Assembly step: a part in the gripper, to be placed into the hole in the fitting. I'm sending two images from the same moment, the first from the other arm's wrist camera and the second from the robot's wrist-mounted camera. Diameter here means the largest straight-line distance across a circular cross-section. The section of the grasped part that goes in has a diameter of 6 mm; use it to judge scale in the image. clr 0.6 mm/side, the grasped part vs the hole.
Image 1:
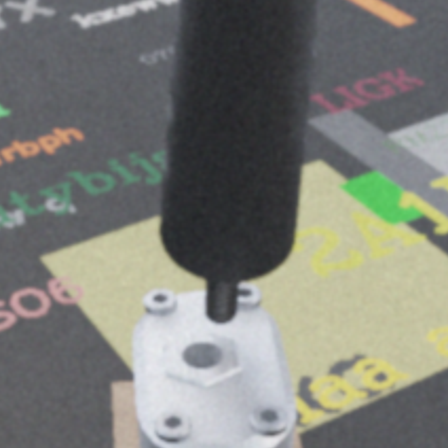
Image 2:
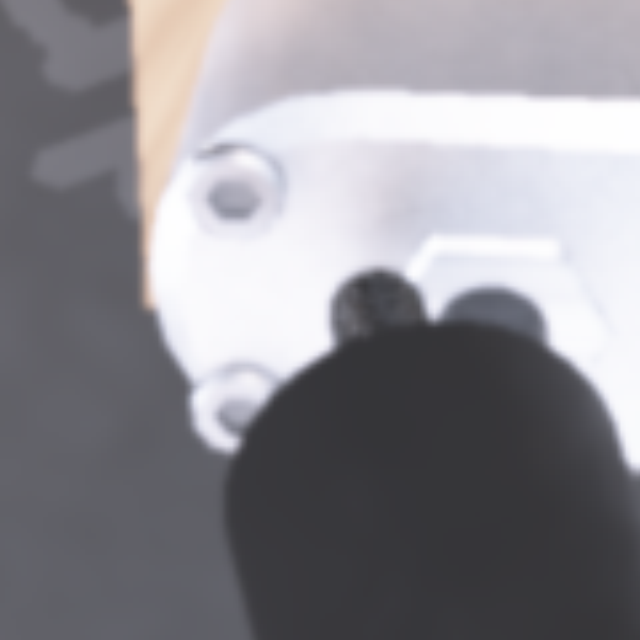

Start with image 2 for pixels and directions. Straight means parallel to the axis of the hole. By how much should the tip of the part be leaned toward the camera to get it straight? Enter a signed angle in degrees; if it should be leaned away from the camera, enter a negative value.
2°

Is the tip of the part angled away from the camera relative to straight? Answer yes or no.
yes

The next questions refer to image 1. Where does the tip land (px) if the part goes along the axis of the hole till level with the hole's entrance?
(219, 328)

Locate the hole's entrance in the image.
(202, 355)

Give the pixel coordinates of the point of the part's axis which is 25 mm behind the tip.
(229, 206)

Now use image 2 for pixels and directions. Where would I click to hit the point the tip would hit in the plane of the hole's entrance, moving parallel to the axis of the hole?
(379, 278)

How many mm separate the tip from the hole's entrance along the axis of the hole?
3.5 mm

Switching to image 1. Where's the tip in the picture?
(220, 312)

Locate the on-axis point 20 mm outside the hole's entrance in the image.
(201, 257)

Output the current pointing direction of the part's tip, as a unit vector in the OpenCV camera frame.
[0.01, 0.54, 0.84]

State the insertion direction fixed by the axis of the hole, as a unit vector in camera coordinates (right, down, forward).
[0.04, 0.70, 0.71]

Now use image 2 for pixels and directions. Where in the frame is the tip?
(375, 308)

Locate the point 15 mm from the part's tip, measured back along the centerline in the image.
(413, 445)

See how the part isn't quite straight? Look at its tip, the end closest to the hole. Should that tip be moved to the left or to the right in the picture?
Right

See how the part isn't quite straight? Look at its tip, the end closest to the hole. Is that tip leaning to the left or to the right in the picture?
Left

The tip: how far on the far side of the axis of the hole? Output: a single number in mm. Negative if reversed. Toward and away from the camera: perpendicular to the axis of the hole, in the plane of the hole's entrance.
-3.2

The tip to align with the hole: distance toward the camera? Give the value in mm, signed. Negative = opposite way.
-3.2

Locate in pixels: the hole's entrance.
(492, 336)

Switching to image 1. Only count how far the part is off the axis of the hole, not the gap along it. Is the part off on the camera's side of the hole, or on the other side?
the other side

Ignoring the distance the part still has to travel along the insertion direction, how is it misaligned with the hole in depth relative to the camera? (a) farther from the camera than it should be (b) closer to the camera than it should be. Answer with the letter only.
a
